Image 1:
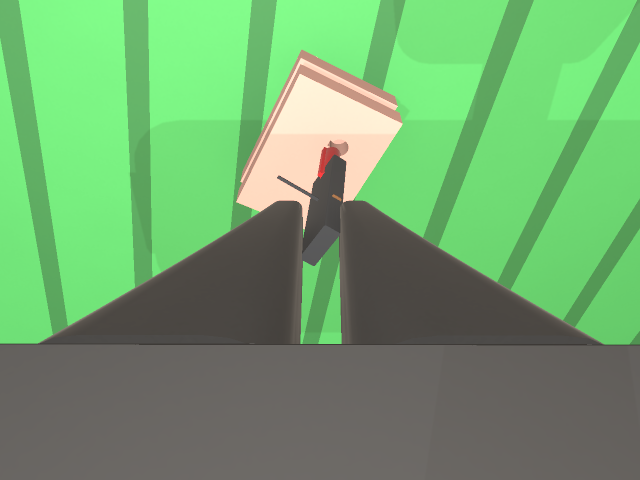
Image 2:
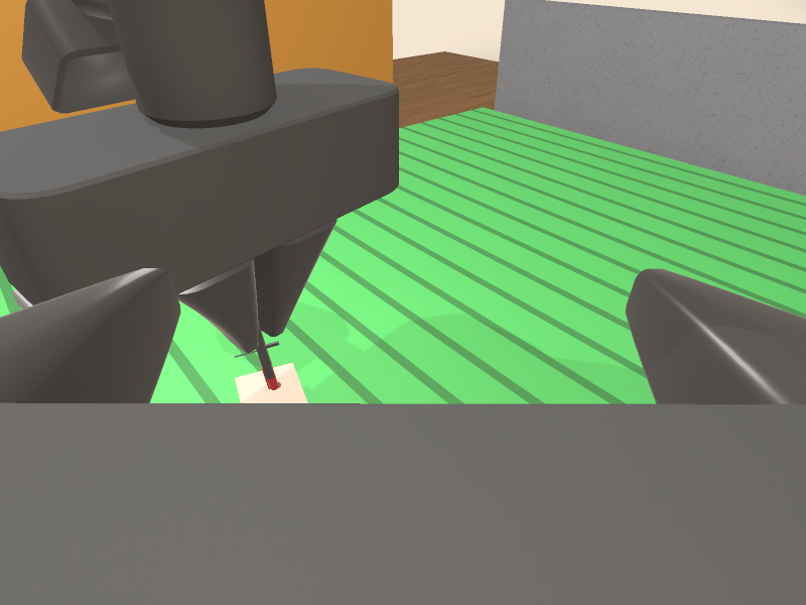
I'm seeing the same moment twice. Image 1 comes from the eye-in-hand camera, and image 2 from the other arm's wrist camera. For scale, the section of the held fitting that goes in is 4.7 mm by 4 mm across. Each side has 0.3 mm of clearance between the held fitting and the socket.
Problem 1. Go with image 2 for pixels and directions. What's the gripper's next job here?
Tilt the held fitting's rear end 5° right, pivoting on its tip. Turn it 5° counterclockwise, as seen from its rear end. Shift the held fitting 0.9 mm right and 1.8 mm away from the camera. Then push it straight in.
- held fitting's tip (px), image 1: (332, 153)
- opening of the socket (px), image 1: (339, 147)
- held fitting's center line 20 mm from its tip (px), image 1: (326, 195)
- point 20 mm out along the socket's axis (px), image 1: (342, 192)
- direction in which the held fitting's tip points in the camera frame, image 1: [0.08, -0.58, 0.81]
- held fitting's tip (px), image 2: (274, 387)
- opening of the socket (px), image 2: (276, 385)
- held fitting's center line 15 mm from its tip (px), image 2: (266, 363)
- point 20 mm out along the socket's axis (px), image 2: (269, 351)
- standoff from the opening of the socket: 0.7 mm
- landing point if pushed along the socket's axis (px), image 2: (274, 388)
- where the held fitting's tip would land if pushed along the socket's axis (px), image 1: (332, 151)
